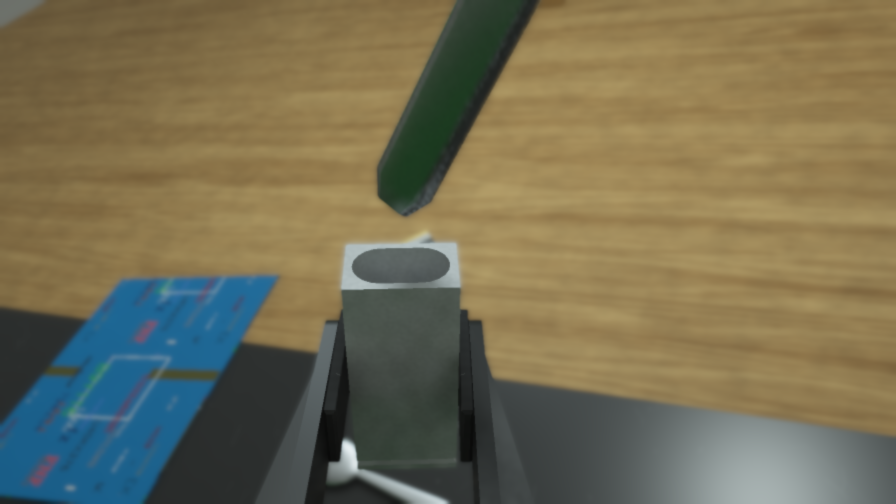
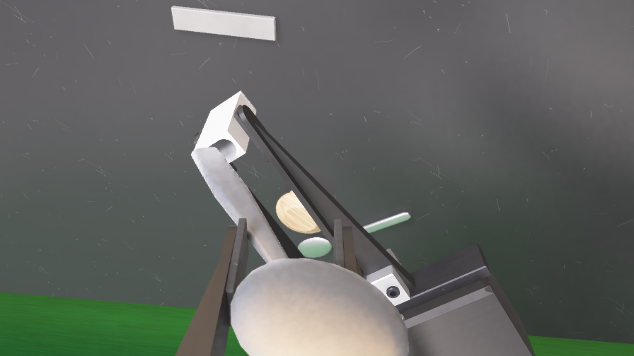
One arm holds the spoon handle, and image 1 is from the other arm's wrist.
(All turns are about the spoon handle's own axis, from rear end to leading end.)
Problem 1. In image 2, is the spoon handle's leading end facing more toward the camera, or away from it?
away
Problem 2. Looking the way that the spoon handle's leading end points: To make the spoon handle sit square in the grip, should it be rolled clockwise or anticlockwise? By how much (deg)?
clockwise, 2 deg
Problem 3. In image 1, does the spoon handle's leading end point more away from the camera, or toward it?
away
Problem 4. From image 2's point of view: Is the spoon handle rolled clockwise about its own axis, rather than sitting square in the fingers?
no
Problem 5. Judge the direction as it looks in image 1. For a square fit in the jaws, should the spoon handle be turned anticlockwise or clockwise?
clockwise
